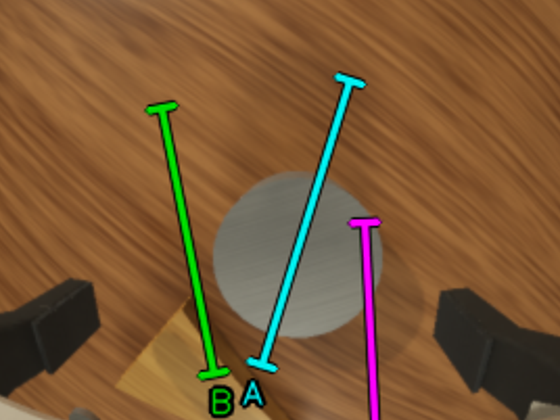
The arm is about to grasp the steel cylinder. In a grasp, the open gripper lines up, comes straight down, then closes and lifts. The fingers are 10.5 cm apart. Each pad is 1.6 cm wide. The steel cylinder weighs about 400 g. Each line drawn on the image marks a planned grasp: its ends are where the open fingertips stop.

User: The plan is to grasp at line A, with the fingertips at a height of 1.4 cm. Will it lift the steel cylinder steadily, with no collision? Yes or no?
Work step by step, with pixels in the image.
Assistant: Open fingertips: (262, 364) and (350, 80)
Way in: clear.
The fingers overlap it by 1.1 cm from their tips.
Width at the pads: 5.1 cm
Once gripped, the pads press on it head-on.
Weight: about 400 g
Center of mass: (297, 251), 0.0 cm horizontally from the middle of where it's gripped
The pads can hold that.
Answer: Yes
